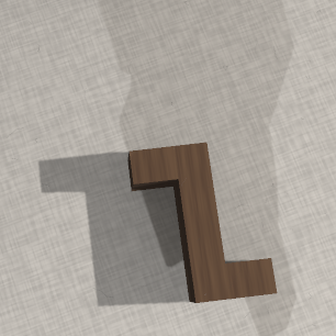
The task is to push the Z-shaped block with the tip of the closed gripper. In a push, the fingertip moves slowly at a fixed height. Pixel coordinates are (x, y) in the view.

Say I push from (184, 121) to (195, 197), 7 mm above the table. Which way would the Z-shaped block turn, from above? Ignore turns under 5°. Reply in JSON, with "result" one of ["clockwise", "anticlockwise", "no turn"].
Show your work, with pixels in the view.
In the view, it goes mostly down.
The center of mass is at (198, 223).
The push's line passes through the center of mass.
Pushing down, through the center of mass, slides it with almost no turn.
Answer: {"result": "no turn"}
